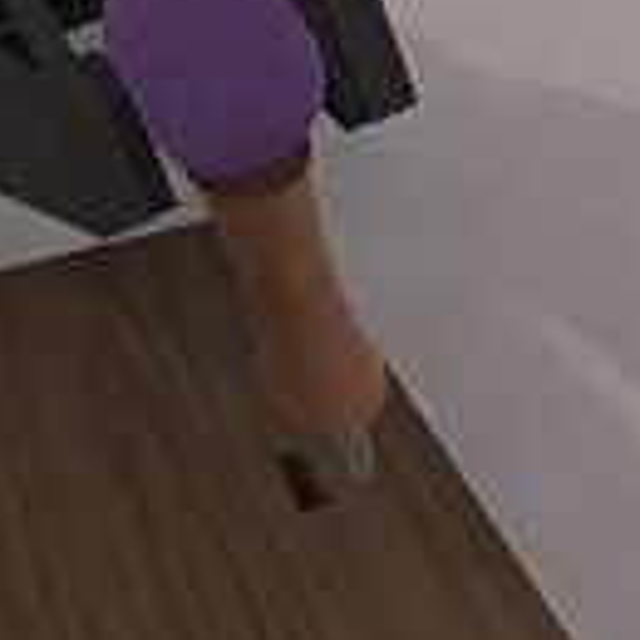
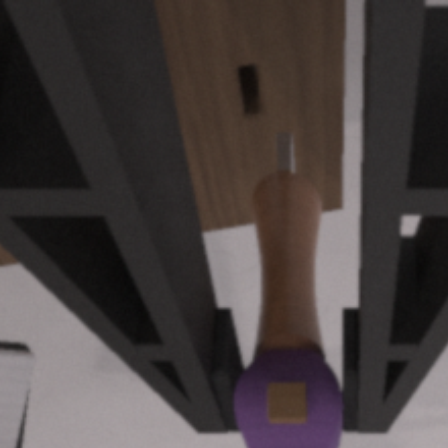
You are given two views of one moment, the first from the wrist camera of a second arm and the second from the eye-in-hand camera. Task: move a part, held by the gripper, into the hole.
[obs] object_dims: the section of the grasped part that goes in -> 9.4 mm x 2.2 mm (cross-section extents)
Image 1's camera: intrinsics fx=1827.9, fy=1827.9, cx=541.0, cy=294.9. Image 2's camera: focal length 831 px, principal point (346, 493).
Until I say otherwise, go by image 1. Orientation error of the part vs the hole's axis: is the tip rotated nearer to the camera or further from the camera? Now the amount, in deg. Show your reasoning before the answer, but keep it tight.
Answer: If it were straight, the part would be seen about 55° from end-on
It's seen about 53° from end-on
Its back end leans 55 - 53 = 2° nearer to the camera, so its tip points further from the camera
Answer: further, 2°

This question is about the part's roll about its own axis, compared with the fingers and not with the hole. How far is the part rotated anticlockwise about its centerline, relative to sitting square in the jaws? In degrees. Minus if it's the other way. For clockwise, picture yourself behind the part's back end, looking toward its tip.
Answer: -1

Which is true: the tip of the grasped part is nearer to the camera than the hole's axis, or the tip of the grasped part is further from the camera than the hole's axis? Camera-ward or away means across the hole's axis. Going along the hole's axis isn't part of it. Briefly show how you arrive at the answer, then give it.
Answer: Image 1: tip at (352, 453), hole at (301, 476)
Image 2: tip at (285, 152), hole at (250, 93)
Let g be the gap along the axis, d the offset away from image 1's camera, and s the offset to the right in image 1
s ≈ 4.8 mm
In image 1 it looks 1.2 mm out along the axis: 0.82 g + 0.57 d - 0.01 s = 1.2
In image 2 it looks 8.3 mm out along the axis: 0.78 g - 0.61 d + 0.15 s = 8.3
Solving: g = 5.4 mm, d = -5.5 mm
Answer: nearer
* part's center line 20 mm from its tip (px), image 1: (286, 268)
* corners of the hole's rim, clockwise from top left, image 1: (273, 452), (299, 445), (330, 501), (302, 509)
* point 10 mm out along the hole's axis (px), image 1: (286, 385)
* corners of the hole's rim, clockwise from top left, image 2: (237, 68), (256, 65), (262, 115), (245, 118)
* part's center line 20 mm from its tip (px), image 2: (288, 280)
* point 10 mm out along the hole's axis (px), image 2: (263, 155)
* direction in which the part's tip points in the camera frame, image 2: [-0.03, -0.98, 0.21]
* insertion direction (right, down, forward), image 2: [-0.19, -0.96, 0.22]
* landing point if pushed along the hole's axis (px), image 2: (279, 120)
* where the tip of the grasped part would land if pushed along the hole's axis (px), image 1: (359, 503)
